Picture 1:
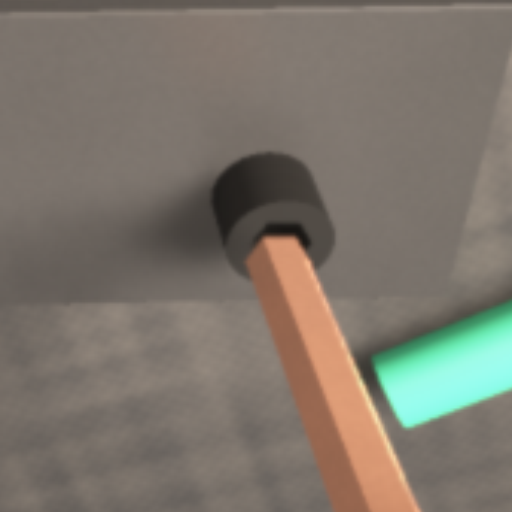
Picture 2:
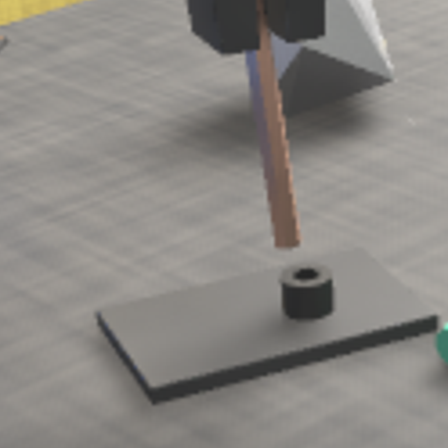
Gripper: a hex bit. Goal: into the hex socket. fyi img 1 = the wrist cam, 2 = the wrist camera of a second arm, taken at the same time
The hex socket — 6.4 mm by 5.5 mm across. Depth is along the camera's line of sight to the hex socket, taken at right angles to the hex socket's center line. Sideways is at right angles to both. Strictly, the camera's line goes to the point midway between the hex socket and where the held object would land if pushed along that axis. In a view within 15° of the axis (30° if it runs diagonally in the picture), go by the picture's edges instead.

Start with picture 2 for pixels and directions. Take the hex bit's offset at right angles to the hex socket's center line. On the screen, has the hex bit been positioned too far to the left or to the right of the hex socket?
It has been positioned too far to the left.
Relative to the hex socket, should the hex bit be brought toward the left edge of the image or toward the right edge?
It should be brought toward the right edge.
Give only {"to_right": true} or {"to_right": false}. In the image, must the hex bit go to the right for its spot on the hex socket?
{"to_right": true}
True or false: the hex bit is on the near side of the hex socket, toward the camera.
False
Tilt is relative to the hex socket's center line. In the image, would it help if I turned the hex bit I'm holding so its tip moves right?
No
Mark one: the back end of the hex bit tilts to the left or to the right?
left
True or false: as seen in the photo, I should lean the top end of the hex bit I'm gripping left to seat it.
False
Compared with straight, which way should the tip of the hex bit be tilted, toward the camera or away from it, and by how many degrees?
Away from the camera, 8°
